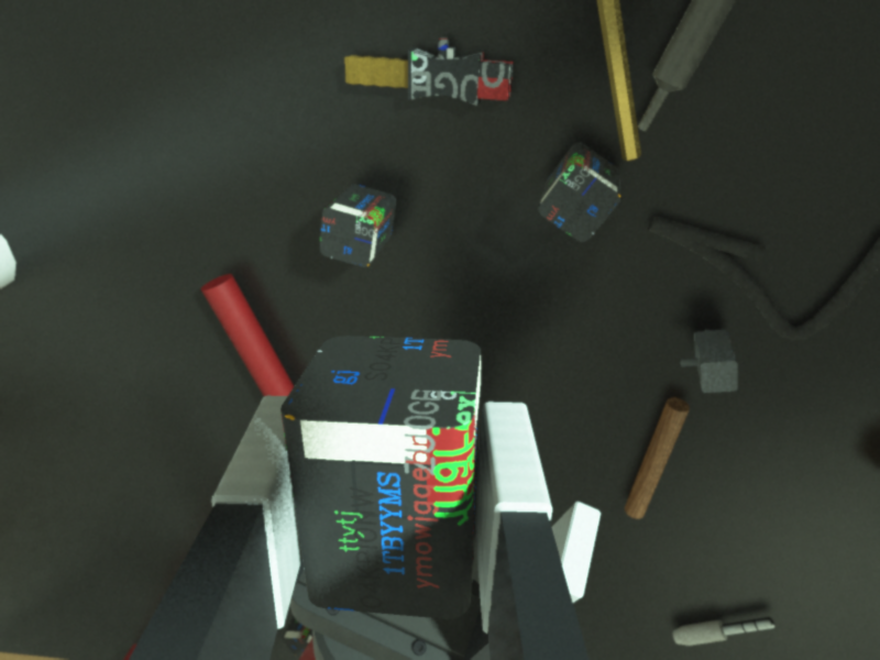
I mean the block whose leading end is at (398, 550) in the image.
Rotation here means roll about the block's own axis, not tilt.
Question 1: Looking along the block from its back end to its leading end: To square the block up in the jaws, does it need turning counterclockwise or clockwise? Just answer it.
counterclockwise
